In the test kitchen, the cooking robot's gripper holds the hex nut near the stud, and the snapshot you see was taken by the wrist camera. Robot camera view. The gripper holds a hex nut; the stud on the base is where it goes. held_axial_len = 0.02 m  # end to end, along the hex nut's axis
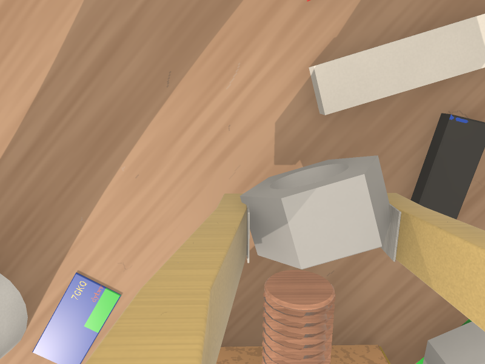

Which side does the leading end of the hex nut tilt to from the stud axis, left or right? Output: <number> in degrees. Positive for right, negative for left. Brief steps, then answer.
Leading end at (324, 236)
20 mm back along its center line: (308, 177)
If it were straight, that would be at (328, 175)
The difference has a component of 20.0 px left
At about 3.32 px/mm, that's 20.0 / 3.32 = 6.0 mm
Its back end leans asin(6.0 / 20) = 17° that way, so its leading end points right
Answer: 17
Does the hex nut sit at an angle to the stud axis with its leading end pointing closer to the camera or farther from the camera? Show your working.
If it were straight, the hex nut would be seen about 67° from end-on
It's seen about 70° from end-on
Its back end leans 70 - 67 = 3° farther from the camera, so its leading end points closer to the camera
Answer: Closer
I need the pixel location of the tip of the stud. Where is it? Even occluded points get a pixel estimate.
(299, 285)
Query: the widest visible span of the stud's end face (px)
67 px
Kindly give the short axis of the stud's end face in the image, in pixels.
34 px
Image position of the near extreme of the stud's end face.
(297, 304)
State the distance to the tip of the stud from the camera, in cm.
12.6 cm
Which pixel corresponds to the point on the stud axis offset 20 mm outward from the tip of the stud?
(301, 229)
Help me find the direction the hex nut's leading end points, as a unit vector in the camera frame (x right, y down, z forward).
[0.28, 0.95, 0.15]
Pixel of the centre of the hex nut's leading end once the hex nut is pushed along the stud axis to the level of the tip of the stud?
(321, 286)
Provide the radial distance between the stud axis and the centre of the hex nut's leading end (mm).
7.4 mm
